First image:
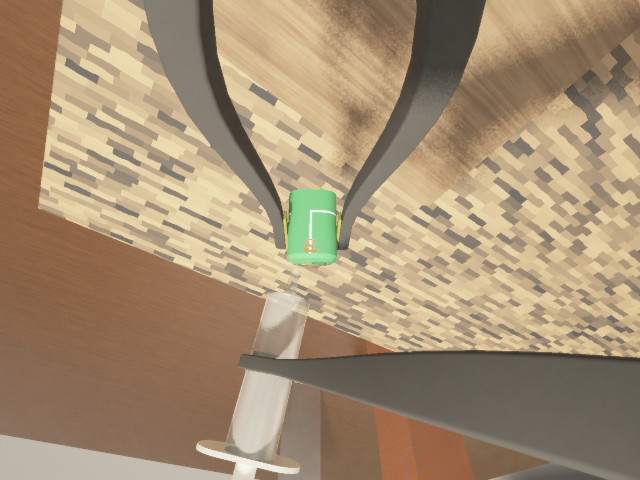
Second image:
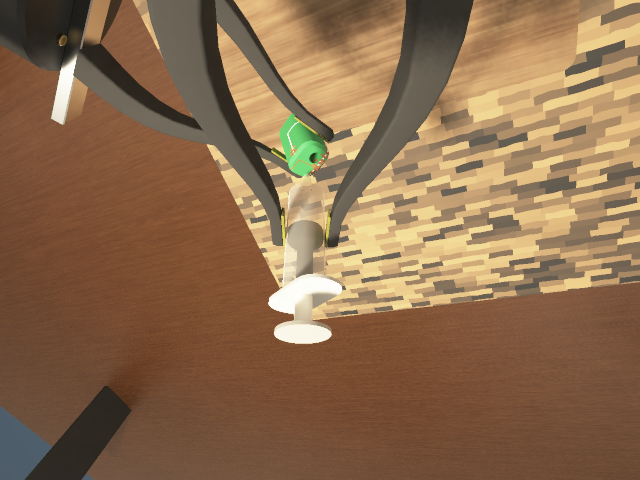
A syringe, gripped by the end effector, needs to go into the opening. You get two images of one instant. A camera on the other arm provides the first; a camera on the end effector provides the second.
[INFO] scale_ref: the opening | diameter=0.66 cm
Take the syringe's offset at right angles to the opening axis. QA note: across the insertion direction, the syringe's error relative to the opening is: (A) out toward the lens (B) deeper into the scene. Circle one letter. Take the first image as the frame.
B
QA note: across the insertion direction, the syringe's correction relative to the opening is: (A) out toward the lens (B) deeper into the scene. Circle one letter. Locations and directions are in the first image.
A
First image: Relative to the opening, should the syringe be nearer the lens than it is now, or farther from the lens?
Nearer
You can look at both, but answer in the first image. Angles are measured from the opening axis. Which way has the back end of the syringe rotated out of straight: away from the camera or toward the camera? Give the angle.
Toward the camera, 9°
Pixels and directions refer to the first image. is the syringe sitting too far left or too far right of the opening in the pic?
too far left
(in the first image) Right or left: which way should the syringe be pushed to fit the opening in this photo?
It should be pushed to the right.
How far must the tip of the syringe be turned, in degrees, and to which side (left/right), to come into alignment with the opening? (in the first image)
12 degrees, left
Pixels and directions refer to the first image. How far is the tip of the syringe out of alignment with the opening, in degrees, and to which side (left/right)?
12 degrees, right
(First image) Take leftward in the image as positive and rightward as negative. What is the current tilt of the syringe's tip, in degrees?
-12°
